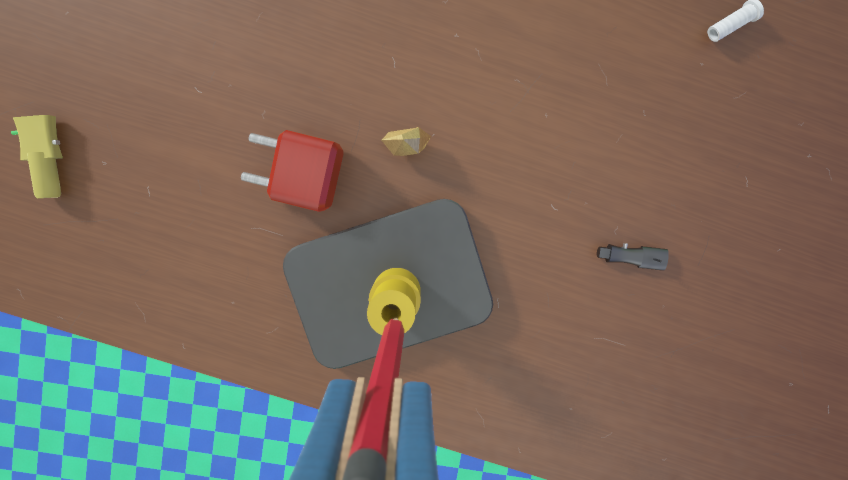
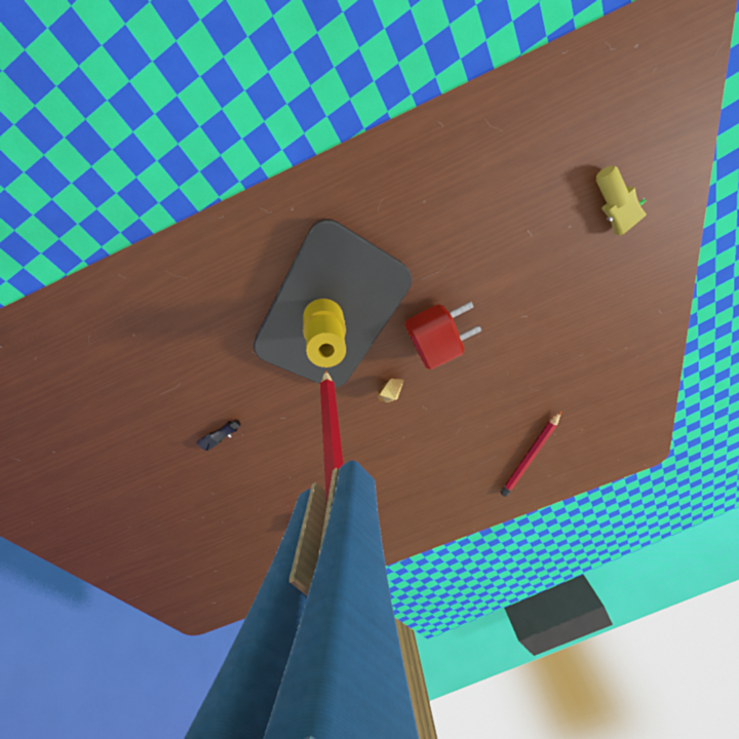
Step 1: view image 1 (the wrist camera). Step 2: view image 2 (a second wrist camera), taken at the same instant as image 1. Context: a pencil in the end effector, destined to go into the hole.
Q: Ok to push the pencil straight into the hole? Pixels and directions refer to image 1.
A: No. Shift the pencil 3 mm left and 3 mm to the far side. Then slide it straight in.
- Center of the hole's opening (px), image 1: (391, 313)
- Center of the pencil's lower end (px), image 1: (396, 319)
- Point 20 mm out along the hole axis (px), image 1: (387, 328)
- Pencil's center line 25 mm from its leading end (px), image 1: (392, 340)
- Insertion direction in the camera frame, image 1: [0.00, -0.11, 0.99]
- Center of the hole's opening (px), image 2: (326, 350)
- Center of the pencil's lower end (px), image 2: (325, 371)
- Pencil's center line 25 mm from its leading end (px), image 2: (328, 403)
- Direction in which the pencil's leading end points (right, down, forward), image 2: [-0.15, -0.53, 0.84]
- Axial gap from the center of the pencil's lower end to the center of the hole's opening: 14 mm
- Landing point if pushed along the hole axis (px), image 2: (324, 356)
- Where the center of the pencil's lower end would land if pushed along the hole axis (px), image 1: (398, 309)
